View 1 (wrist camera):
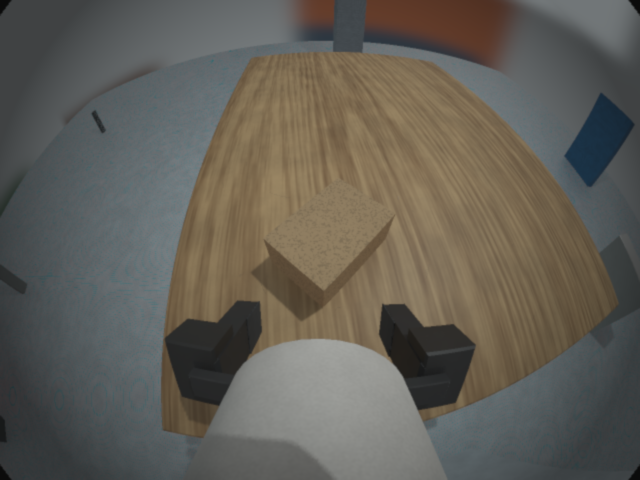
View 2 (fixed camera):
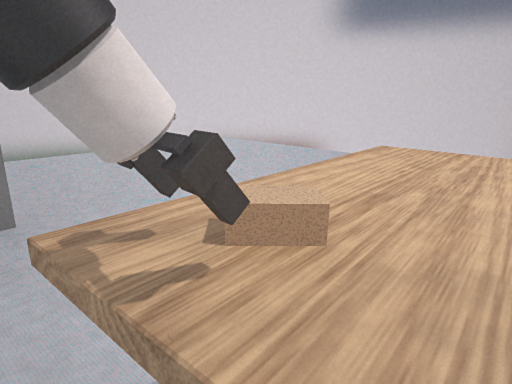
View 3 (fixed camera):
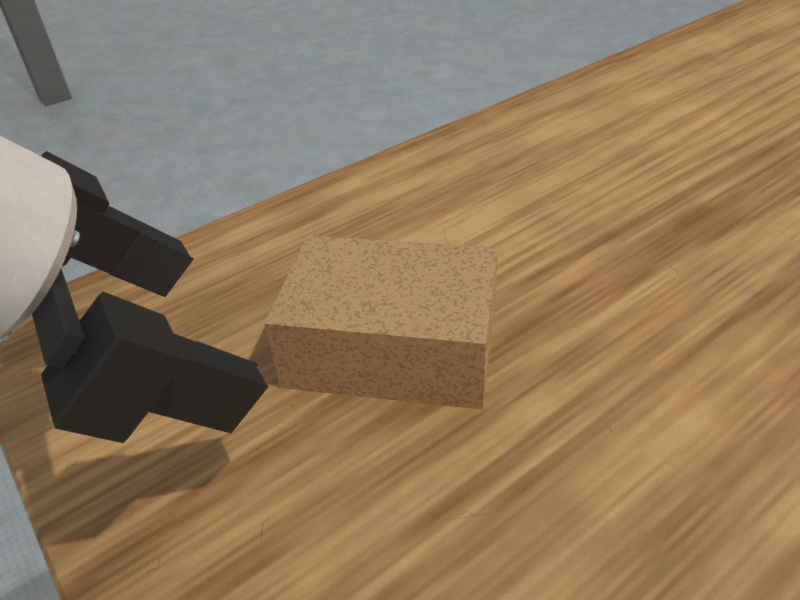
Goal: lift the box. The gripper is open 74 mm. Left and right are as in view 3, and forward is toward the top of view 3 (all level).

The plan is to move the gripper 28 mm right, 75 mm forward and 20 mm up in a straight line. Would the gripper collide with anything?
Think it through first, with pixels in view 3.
Path of the gripper's tip: (206, 327) to (291, 181)
Height above the table: 48 mm to 67 mm
Nothing is in the way.
Answer: No.
